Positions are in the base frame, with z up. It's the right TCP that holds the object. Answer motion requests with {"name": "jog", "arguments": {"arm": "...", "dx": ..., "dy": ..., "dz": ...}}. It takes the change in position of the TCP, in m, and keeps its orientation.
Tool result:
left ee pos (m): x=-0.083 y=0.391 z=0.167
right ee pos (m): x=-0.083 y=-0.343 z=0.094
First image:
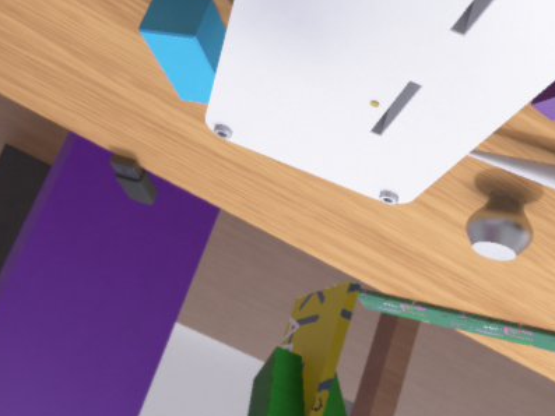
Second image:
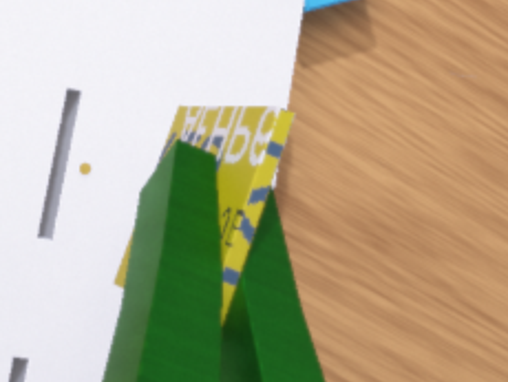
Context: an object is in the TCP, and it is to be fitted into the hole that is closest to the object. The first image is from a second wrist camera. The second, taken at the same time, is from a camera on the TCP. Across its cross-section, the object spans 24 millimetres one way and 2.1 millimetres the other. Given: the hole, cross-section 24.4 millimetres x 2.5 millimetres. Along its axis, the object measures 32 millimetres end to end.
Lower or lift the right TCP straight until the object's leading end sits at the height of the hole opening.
{"name": "jog", "arguments": {"arm": "right", "dx": 0.000, "dy": 0.000, "dz": -0.043}}
